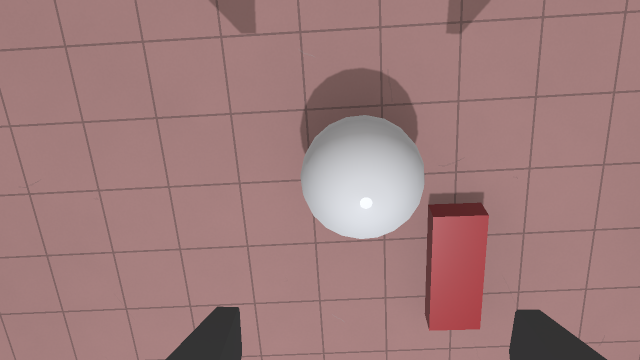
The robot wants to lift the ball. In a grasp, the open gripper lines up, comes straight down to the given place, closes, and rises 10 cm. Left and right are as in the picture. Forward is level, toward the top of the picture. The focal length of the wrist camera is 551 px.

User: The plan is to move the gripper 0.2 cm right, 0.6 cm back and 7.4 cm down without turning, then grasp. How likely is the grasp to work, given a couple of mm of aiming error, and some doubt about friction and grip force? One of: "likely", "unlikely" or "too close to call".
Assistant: too close to call
